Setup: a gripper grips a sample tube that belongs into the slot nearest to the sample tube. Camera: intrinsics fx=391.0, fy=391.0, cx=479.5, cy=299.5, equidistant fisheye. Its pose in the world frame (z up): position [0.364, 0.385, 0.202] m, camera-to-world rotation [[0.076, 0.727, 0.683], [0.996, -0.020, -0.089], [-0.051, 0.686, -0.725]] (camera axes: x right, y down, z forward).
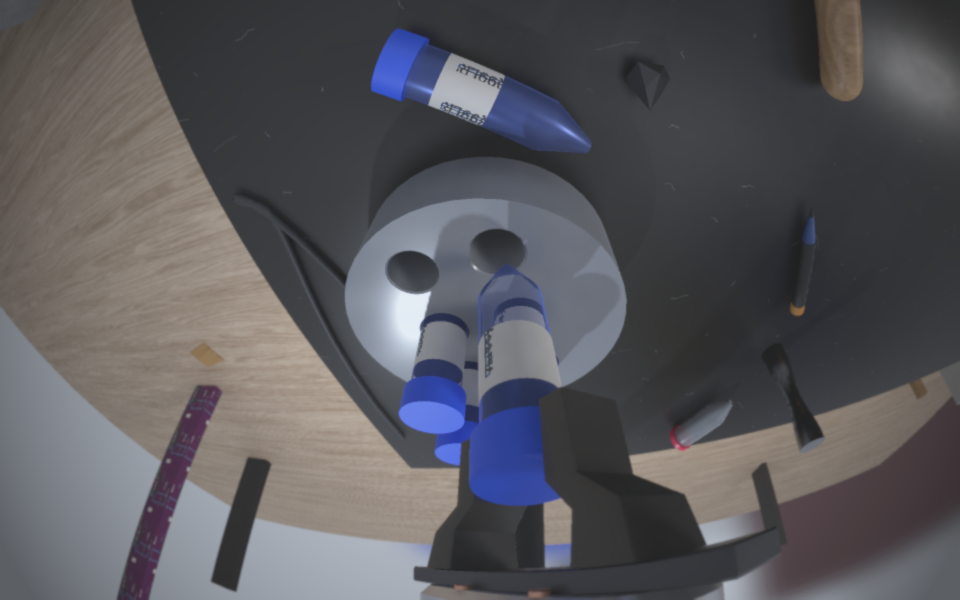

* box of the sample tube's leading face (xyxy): [499, 264, 513, 276]
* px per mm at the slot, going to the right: 2.1
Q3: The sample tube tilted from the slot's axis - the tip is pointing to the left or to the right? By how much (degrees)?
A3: 4° left
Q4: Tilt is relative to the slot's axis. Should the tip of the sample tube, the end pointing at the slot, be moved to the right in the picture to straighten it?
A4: Yes
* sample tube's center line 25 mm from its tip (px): (510,302)
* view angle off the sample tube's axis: 33°
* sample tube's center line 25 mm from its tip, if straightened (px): (506,307)
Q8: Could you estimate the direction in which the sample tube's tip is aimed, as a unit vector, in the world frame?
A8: [0.11, -0.07, -0.99]
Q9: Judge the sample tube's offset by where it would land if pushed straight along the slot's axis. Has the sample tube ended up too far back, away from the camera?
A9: Yes
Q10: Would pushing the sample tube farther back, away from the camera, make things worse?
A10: Yes
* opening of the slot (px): (496,253)
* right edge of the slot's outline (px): (525,254)
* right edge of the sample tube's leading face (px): (513,270)
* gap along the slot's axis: 9.5 mm
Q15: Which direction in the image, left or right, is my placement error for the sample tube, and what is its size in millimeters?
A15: Right, 4.8 mm
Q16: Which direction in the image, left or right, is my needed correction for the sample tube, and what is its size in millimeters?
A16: Left, 4.8 mm
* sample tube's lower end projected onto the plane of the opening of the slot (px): (506,258)
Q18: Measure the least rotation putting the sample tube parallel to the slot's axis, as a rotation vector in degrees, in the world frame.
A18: [4, 6, 0]
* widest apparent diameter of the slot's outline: 57 px
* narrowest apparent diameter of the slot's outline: 45 px
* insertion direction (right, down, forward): [0.05, -0.69, 0.73]
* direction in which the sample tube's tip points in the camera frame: [-0.01, -0.60, 0.80]
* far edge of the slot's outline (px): (496,275)
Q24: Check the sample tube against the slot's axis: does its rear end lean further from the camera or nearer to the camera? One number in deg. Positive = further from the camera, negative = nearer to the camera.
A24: -6
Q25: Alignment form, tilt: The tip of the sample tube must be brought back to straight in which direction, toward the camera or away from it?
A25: The tip must be brought back 6° toward the camera.
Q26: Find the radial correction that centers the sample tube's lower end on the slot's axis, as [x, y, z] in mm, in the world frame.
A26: [-2.9, -4.6, 0.0]
